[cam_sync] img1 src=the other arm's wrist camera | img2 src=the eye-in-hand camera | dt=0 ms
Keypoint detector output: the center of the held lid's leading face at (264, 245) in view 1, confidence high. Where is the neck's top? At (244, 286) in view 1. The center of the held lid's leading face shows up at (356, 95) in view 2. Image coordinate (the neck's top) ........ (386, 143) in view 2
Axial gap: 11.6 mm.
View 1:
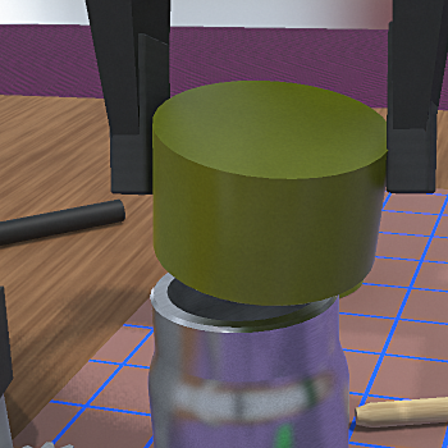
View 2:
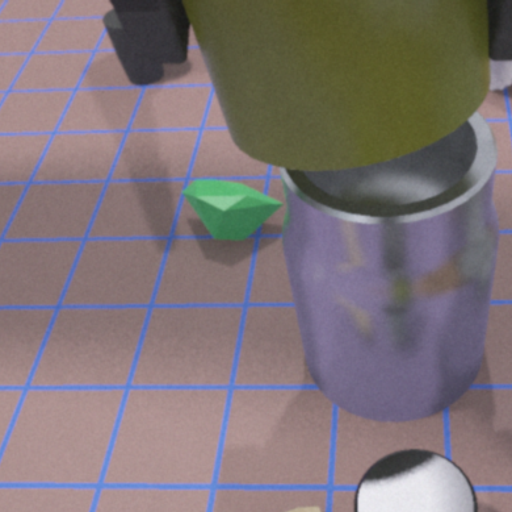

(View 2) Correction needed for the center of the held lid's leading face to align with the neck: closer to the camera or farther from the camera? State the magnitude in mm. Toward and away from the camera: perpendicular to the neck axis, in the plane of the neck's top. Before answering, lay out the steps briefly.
View 2: lower end at (356, 95), neck at (386, 143)
View 1: lower end at (264, 245), neck at (244, 286)
Let g be the gap along the axis, d the offset away from view 2's camera, and s the offset to the right in view 2
s ≈ -5.6 mm
In view 2 it looks 9.6 mm out along the axis: 0.79 g + 0.61 d + 0.01 s = 9.6
In view 1 it looks 9.6 mm out along the axis: 0.91 g - 0.39 d + 0.11 s = 9.6
Solving: g = 11.6 mm, d = 0.8 mm
Answer: closer, 0.8 mm
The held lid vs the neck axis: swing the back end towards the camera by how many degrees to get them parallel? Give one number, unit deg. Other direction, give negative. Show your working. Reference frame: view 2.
If it were straight, the held lid would be seen about 56° from end-on
It's seen about 63° from end-on
Its back end leans 63 - 56 = 7° farther from the camera, so its lower end points closer to the camera
Answer: 7
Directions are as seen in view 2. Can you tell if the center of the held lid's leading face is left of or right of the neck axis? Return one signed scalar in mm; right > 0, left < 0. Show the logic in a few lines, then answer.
Lower end at (356, 95), neck at (386, 143)
Gap along the axis ≈ 11.6 mm
Pushed straight on, it lands at (359, 143)
Its miss has a component of 26.8 px left
Scale that way ≈ 4.77 px/mm
Offset = 26.8 / 4.77 = 5.6 mm
Answer: -5.6
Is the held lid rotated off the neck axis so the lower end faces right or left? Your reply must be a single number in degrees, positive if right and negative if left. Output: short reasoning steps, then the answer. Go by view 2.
Lower end at (356, 95)
10 mm back along its center line: (346, 46)
If it were straight, that would be at (353, 48)
The difference has a component of 6.6 px left
At about 5.35 px/mm, that's 6.6 / 5.35 = 1.2 mm
Its back end leans asin(1.2 / 10) = 7° that way, so its lower end points right
Answer: 7
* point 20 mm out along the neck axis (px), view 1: (241, 208)
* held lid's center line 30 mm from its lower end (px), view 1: (272, 125)
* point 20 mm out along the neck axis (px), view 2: (383, 56)
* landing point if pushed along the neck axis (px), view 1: (266, 289)
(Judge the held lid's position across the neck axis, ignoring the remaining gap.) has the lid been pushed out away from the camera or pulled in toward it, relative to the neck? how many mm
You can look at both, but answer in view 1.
pulled in toward the camera, 2.2 mm
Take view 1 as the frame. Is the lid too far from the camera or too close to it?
Too close to the camera, by 2.2 mm.
